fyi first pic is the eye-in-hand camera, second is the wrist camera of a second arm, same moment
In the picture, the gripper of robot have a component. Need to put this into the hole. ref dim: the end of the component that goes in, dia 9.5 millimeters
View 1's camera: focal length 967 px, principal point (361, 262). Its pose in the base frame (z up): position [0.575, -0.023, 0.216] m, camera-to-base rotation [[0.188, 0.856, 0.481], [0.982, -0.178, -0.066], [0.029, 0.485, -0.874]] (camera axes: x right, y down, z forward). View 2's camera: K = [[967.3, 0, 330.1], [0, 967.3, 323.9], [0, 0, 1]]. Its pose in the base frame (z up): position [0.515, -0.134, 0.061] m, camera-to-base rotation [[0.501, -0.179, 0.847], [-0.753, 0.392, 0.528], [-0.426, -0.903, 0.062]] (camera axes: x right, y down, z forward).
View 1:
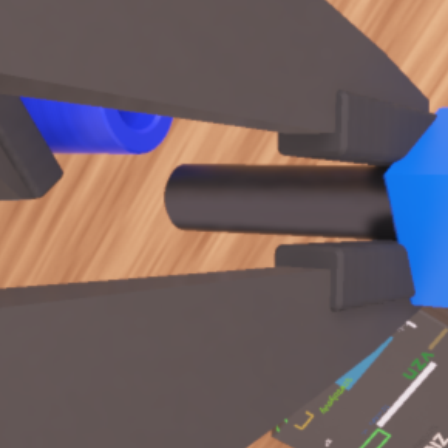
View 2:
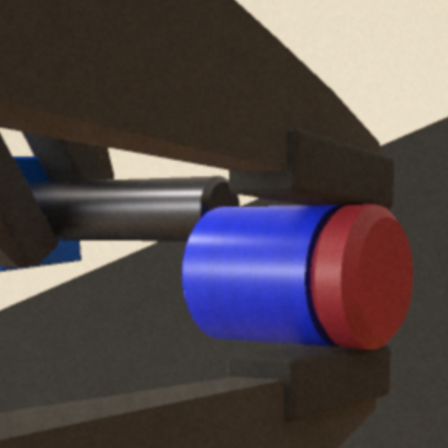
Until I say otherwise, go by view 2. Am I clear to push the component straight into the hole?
Not yet. Shift the component 8.8 mm down in the image and 11.7 mm towards the camera. Then slide it straight in.
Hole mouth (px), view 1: (140, 95)
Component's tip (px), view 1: (181, 197)
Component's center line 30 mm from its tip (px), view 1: (370, 202)
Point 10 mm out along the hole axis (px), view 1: (196, 93)
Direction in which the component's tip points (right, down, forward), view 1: [-0.89, -0.05, 0.45]
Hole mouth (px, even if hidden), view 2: (222, 273)
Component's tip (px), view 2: (224, 208)
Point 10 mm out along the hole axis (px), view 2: (162, 271)
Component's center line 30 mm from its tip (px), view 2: (72, 211)
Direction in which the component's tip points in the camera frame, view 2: [0.86, 0.05, -0.50]
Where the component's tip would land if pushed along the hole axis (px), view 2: (271, 208)
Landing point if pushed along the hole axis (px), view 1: (136, 195)
